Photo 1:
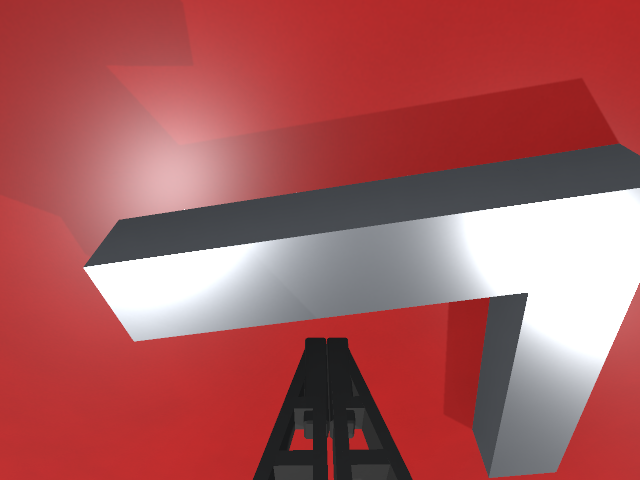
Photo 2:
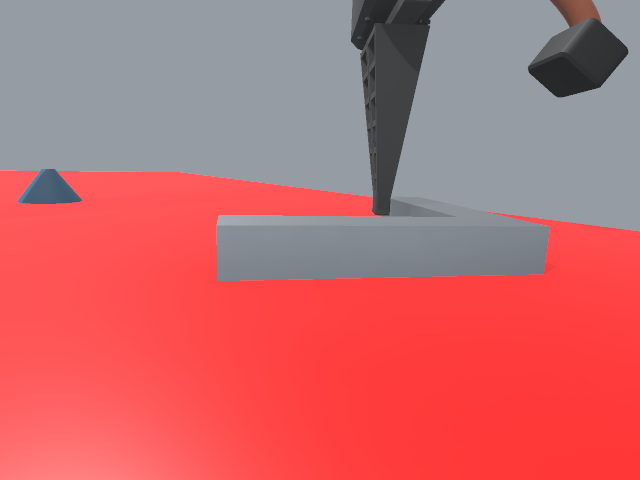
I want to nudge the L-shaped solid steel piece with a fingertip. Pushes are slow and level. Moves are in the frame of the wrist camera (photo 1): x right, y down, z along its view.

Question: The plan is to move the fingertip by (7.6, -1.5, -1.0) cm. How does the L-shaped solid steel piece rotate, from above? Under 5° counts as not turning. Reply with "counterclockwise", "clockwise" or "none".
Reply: none

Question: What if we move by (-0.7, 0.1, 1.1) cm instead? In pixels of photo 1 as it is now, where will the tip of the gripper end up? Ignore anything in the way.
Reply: (305, 338)

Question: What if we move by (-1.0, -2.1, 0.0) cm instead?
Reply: (292, 275)

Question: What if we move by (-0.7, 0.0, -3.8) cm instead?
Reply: (293, 398)

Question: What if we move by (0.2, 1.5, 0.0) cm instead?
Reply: (331, 396)

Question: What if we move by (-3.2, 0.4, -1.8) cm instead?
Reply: (201, 381)
